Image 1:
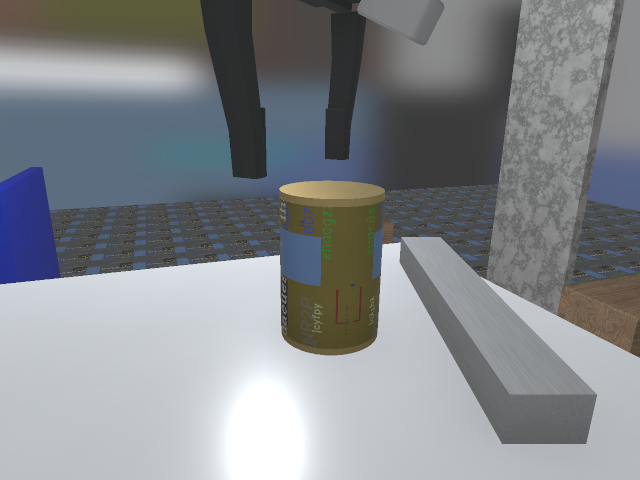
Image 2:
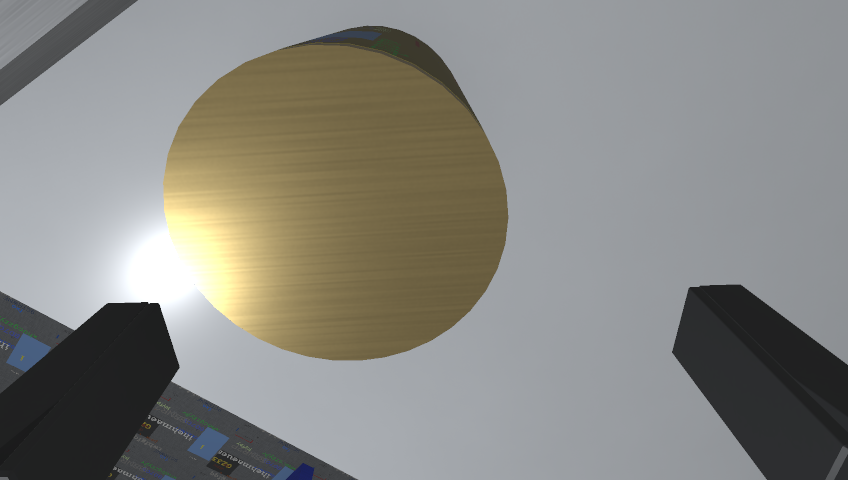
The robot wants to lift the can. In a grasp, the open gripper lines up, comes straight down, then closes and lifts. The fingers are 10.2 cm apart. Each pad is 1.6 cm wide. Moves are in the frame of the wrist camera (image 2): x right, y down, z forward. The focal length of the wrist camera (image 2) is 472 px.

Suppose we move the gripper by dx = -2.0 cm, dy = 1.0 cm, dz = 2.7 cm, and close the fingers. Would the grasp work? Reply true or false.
false

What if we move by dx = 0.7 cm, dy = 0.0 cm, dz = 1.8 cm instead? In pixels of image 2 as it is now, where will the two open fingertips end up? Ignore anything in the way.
(241, 320) and (668, 307)

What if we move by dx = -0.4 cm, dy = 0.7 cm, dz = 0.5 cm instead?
(165, 364) and (648, 349)

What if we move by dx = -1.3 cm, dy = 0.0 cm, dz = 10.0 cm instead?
(268, 286) and (515, 279)

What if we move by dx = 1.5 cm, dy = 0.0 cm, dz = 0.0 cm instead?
(243, 335) and (751, 320)

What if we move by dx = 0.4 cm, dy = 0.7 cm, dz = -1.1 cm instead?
(160, 384) and (732, 366)

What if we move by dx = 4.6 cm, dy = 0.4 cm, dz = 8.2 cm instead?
(411, 301) and (684, 293)

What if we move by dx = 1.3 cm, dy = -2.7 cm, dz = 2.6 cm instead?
(276, 209) and (675, 197)
